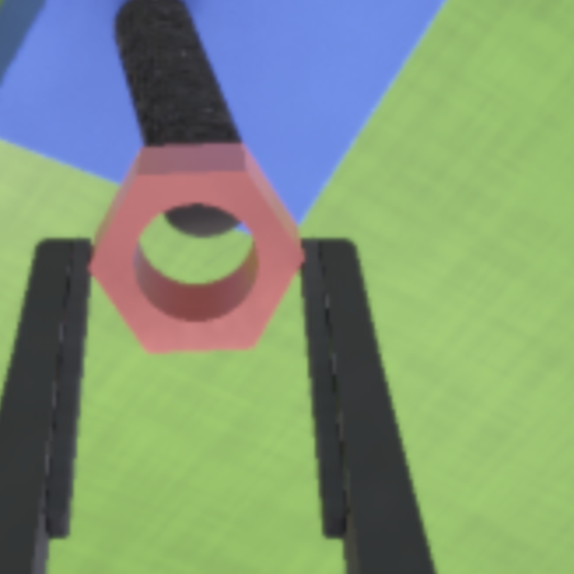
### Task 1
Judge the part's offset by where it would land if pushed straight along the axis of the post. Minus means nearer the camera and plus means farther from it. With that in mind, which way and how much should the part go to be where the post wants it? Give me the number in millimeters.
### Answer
+1.6 mm
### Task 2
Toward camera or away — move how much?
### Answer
1.6 mm away from the camera.
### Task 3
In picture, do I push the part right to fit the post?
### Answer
Yes
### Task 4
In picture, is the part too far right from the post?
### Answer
No
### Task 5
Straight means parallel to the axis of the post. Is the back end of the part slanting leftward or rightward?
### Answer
It slants leftward.
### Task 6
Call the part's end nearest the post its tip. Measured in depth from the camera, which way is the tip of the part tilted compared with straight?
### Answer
Away from the camera
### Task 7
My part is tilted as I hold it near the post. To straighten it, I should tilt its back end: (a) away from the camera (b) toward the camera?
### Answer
a
